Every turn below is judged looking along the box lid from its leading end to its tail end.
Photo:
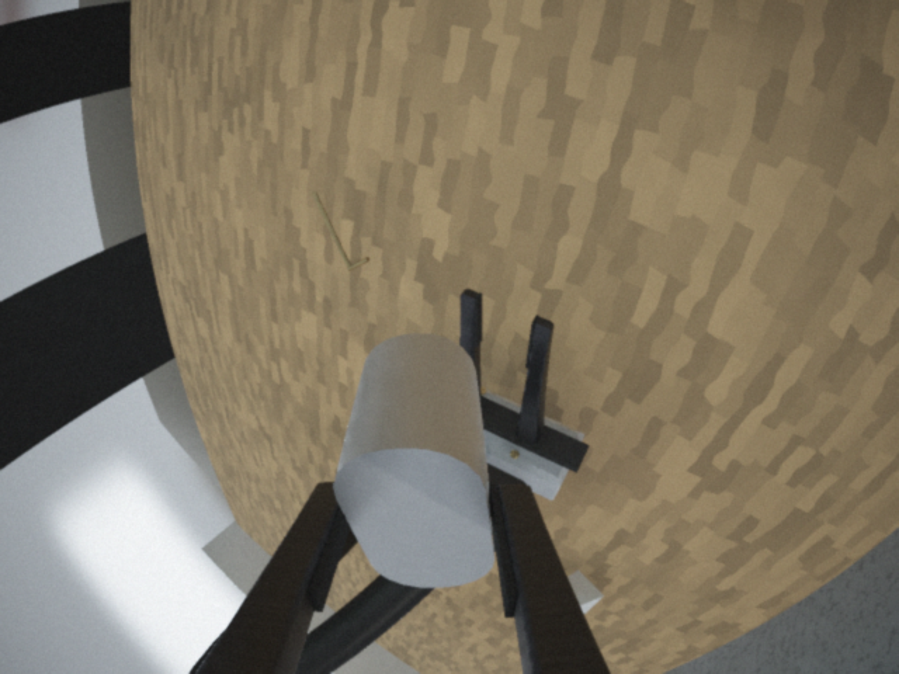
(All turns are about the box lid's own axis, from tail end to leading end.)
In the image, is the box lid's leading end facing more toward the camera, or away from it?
Away
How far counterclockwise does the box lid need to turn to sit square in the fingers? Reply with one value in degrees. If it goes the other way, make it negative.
8
